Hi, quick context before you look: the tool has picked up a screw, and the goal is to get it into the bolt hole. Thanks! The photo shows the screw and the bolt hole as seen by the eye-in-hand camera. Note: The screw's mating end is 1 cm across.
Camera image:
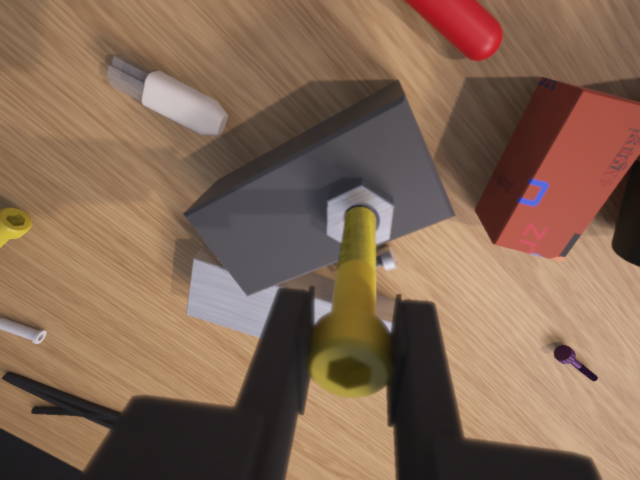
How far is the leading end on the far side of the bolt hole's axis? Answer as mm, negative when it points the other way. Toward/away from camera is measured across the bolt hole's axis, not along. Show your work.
Leading end at (360, 220), bolt hole at (358, 221)
Gap along the axis ≈ 6.7 mm
Pushed straight in, it lands at (360, 210)
Its miss has a component of 10.4 px nearer to the camera
Scale that way ≈ 2.66 px/mm
Offset = 10.4 / 2.66 = 3.9 mm
So: -3.9
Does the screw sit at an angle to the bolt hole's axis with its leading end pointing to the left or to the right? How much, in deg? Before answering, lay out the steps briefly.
Leading end at (360, 220)
50 mm back along its center line: (351, 335)
If it were straight, that would be at (351, 335)
The difference has a component of 0.0 px to the right
At about 5.05 px/mm, that's 0.0 / 5.05 = 0.0 mm
Its rear end leans asin(0.0 / 50) = 0° that way
So: 0°
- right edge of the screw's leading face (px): (375, 221)
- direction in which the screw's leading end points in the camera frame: [0.14, -0.51, 0.85]
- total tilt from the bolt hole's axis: 0°
